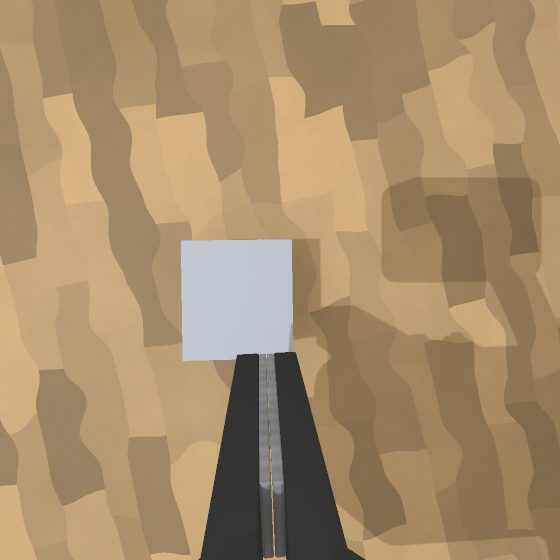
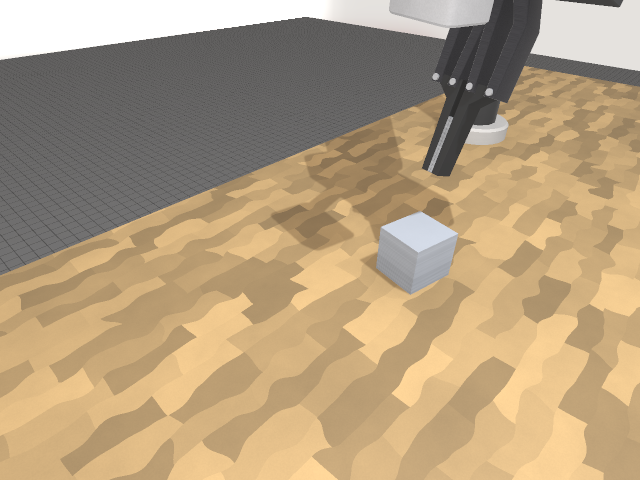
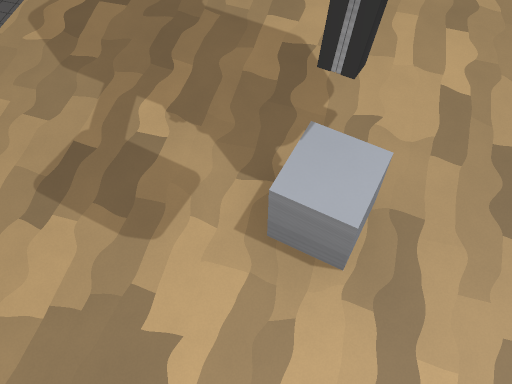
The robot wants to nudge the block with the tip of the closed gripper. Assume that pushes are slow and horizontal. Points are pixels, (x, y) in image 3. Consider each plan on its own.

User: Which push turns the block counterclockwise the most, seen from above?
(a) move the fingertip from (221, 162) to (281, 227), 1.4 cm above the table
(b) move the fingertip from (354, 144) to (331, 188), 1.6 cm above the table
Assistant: (a)

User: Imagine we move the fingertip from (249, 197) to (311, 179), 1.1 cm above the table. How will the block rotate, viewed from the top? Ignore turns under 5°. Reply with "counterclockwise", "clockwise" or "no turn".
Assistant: clockwise

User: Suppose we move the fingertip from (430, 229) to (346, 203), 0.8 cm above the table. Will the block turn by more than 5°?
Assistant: Yes

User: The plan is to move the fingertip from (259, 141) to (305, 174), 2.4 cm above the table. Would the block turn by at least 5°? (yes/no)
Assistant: no

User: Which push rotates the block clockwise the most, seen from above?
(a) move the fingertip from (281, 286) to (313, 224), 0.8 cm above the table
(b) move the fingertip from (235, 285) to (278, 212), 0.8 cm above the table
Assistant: (b)

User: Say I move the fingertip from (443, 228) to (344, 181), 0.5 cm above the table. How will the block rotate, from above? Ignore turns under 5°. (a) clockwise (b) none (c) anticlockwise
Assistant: c

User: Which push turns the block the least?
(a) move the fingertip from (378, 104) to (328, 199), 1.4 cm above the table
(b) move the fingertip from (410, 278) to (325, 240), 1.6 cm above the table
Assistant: (a)
